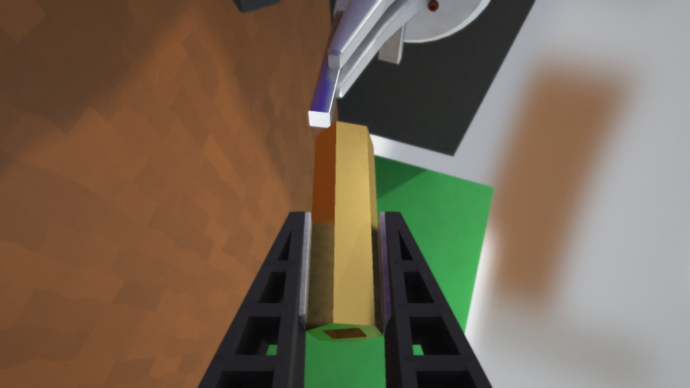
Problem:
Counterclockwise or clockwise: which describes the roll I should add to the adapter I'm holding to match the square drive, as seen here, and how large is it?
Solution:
Clockwise, 16°.
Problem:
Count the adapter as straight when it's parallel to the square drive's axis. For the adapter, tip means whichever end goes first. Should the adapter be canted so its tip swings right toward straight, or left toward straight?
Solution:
Right
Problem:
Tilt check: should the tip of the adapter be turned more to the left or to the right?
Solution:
right
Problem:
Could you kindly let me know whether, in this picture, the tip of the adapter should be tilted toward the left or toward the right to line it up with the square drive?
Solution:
The tip should be tilted toward the right.
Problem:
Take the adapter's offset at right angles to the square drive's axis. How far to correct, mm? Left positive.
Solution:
8.0 mm
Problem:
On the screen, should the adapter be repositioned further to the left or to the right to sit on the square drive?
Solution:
It should be repositioned further to the left.
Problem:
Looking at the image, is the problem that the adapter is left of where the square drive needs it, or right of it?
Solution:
It's right of it.
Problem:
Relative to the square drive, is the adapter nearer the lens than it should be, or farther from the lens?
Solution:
Nearer
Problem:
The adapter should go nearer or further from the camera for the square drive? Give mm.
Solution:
Further, 14.9 mm.
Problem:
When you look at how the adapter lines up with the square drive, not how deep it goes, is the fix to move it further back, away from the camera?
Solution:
Yes
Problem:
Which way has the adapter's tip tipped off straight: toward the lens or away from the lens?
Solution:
Away from the lens, by 2°.
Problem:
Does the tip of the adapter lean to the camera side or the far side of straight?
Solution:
It leans to the far side, by 2°.
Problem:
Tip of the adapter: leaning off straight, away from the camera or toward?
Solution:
Away
